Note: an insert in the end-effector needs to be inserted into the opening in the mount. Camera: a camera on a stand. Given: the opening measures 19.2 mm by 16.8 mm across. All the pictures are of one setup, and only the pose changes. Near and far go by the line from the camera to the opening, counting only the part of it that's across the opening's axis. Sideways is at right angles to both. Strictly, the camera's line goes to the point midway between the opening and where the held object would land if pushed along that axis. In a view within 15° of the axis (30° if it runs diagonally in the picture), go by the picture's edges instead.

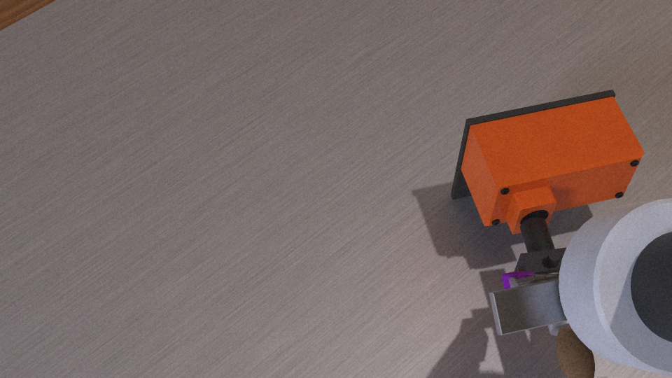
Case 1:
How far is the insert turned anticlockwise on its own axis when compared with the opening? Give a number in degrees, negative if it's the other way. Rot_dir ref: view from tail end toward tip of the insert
0

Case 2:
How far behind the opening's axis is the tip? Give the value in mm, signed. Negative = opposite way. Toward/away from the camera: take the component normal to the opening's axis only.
-0.9

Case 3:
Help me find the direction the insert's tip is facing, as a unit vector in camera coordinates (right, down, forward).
[-0.15, -0.82, 0.55]

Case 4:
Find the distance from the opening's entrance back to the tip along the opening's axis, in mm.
3.0 mm

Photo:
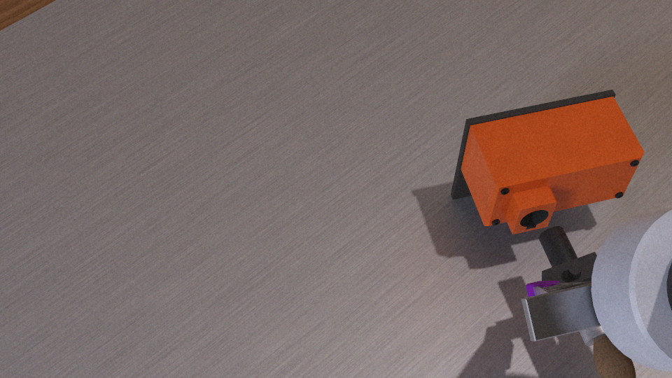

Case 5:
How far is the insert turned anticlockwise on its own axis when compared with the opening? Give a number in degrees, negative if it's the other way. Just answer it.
13

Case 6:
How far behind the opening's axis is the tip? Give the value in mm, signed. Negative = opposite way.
2.5

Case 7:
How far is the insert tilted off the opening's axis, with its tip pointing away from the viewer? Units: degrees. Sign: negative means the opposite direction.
-3

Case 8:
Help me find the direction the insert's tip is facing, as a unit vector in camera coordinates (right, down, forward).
[-0.29, -0.82, 0.50]

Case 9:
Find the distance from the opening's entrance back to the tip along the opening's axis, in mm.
11.0 mm

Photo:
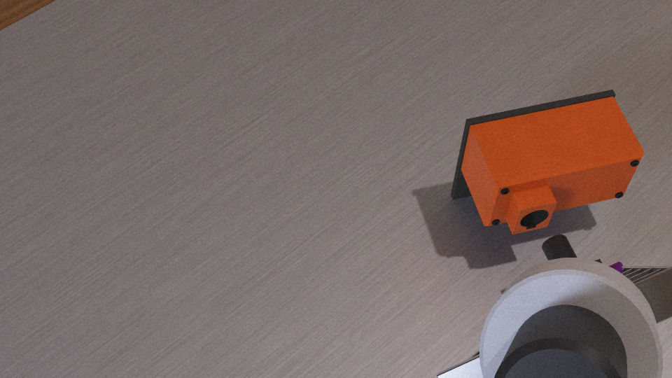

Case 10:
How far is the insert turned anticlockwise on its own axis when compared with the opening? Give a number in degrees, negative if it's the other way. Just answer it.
9

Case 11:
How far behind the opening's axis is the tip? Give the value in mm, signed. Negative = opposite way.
2.8

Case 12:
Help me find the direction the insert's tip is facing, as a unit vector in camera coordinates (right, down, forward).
[-0.30, -0.78, 0.55]

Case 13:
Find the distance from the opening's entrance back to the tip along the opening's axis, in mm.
16.6 mm

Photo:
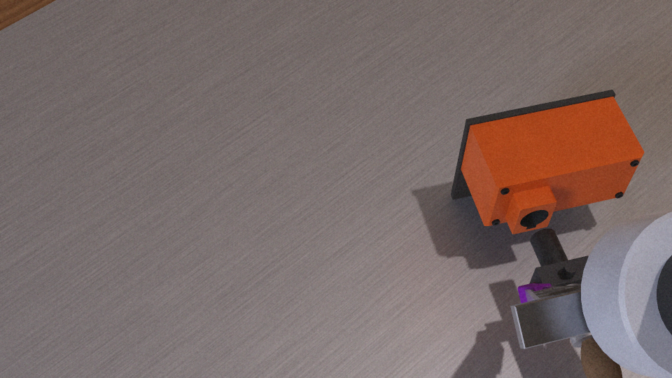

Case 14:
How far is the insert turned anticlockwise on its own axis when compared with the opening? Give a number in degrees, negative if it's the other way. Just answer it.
0

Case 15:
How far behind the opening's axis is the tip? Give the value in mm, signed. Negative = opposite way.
0.0

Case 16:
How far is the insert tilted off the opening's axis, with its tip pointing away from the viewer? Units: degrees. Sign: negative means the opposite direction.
0

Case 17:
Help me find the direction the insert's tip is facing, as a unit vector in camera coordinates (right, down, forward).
[-0.25, -0.80, 0.54]

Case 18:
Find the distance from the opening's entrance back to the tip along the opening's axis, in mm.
11.5 mm

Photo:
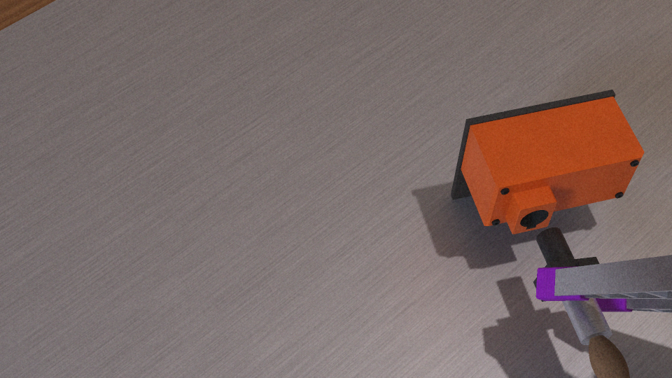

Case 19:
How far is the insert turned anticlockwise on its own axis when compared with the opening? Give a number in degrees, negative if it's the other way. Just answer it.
-14

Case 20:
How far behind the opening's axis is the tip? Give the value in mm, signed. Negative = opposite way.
3.7

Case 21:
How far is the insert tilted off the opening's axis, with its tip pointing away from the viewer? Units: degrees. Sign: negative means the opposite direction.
0

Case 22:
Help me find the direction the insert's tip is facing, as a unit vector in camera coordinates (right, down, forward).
[-0.26, -0.80, 0.55]

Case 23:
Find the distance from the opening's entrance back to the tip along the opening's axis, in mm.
10.7 mm
